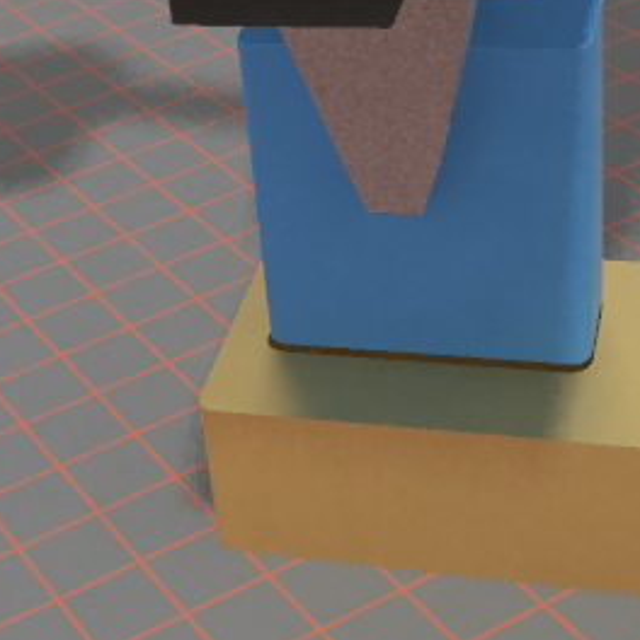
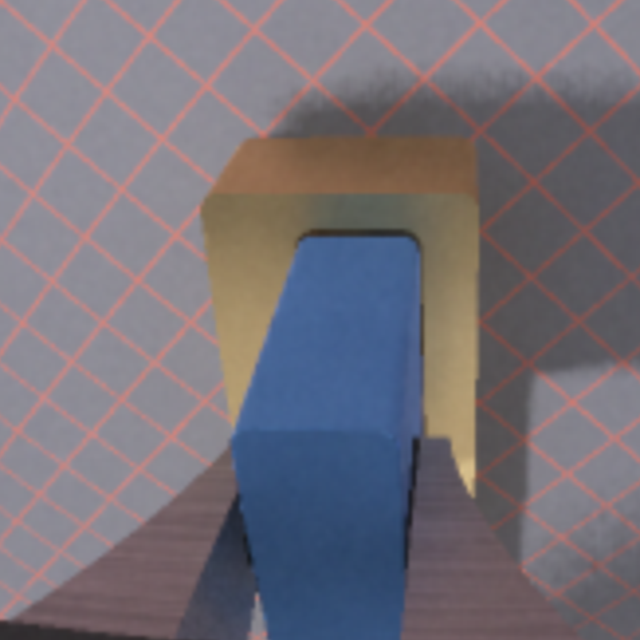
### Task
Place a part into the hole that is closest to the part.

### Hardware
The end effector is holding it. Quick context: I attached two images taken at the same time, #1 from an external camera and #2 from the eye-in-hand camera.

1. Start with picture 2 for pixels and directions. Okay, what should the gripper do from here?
It's lined up and straight, so slide it straight in.
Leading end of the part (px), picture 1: (435, 316)
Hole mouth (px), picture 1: (433, 321)
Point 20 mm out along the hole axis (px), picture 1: (427, 210)
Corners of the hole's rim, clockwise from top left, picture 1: (294, 274), (605, 293), (590, 374), (262, 350)
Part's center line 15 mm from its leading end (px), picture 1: (430, 233)
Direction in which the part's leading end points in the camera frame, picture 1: [0.14, 0.84, 0.53]
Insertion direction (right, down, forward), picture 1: [0.14, 0.84, 0.53]
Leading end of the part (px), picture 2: (363, 361)
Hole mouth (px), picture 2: (364, 356)
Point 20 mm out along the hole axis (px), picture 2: (352, 425)
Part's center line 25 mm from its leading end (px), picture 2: (348, 450)
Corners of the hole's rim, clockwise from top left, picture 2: (294, 229), (421, 229), (425, 465), (316, 463)
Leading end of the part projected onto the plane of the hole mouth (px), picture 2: (364, 357)
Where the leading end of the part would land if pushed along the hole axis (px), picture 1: (435, 321)
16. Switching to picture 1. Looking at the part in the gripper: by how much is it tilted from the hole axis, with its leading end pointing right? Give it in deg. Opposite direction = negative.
0
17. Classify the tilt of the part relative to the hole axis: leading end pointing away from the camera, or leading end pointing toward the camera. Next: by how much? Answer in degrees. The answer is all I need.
0°
